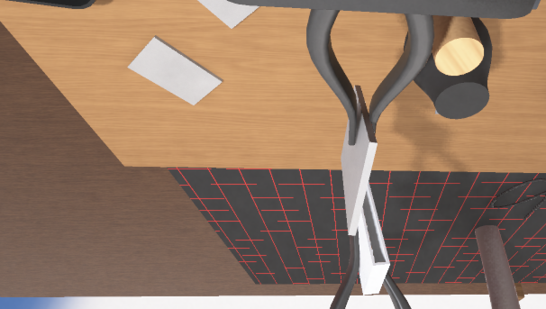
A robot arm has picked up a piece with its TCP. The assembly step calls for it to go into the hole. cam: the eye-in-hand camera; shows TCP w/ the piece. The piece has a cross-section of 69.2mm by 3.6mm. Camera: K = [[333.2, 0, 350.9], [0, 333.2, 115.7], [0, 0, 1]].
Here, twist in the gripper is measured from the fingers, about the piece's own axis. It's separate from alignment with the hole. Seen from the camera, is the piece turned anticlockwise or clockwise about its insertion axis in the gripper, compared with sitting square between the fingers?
Anticlockwise
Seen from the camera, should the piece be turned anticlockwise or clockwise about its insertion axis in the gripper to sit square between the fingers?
Clockwise
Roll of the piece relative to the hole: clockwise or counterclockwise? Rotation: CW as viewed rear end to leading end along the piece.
clockwise
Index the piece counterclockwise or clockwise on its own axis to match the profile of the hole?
counterclockwise
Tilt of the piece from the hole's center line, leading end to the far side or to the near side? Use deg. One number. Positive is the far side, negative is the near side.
-14
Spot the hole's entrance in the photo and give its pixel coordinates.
(367, 204)
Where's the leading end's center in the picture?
(346, 190)
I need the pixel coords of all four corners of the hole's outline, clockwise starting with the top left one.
(352, 160), (360, 160), (386, 261), (375, 262)
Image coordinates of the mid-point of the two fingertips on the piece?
(361, 138)
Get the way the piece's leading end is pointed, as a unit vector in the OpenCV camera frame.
[-0.17, 0.89, 0.42]
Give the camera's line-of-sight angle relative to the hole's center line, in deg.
37
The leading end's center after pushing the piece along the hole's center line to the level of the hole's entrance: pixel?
(345, 200)
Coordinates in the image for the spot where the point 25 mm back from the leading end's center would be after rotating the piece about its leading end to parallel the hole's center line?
(352, 161)
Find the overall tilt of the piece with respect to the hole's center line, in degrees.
14
